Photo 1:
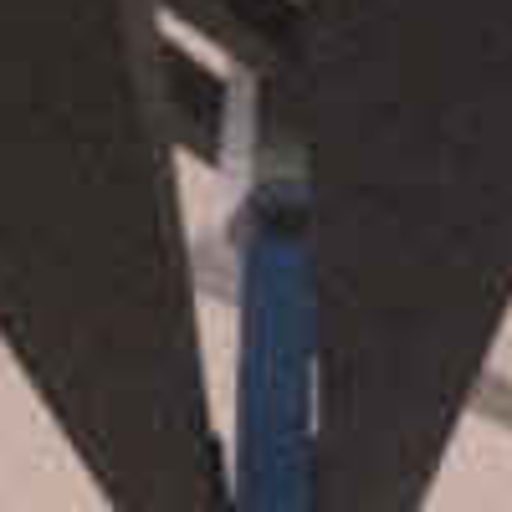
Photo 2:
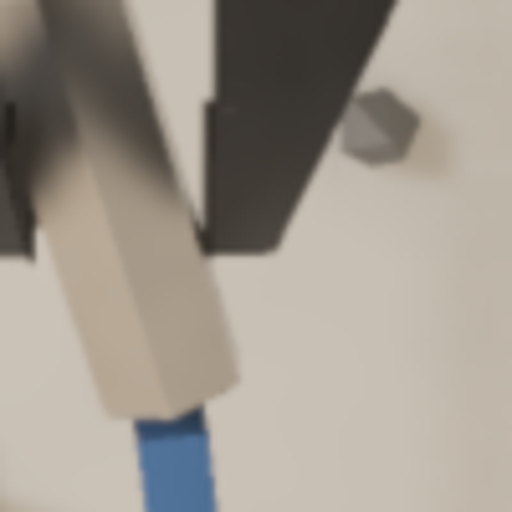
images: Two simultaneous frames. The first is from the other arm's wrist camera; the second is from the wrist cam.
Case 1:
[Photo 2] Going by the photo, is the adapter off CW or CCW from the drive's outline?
It's off 5° CW.

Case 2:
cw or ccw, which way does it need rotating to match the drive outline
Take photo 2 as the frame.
ccw

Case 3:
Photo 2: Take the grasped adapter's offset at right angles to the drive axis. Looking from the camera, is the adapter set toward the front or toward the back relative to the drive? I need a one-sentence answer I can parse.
It is set toward the back.

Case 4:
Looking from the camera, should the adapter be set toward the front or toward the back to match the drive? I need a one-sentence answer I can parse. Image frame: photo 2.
It should be set toward the front.

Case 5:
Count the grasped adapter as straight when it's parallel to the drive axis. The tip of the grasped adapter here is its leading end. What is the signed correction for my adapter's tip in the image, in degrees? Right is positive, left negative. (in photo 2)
-10°

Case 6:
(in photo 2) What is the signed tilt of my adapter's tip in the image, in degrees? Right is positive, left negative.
10°
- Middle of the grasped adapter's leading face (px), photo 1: [292, 233]
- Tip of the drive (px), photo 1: [276, 261]
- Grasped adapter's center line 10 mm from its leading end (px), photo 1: [294, 162]
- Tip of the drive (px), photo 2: [169, 421]
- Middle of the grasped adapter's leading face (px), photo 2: [173, 385]
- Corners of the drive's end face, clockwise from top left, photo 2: [131, 410], [202, 401], [209, 433], [135, 442]
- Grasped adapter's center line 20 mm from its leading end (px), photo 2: [106, 177]
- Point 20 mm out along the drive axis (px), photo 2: [144, 206]
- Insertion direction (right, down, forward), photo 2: [0.08, 0.88, 0.47]
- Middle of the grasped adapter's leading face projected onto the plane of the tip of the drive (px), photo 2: [177, 413]
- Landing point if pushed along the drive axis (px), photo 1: [292, 257]

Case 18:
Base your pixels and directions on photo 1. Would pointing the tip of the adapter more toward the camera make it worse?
Yes
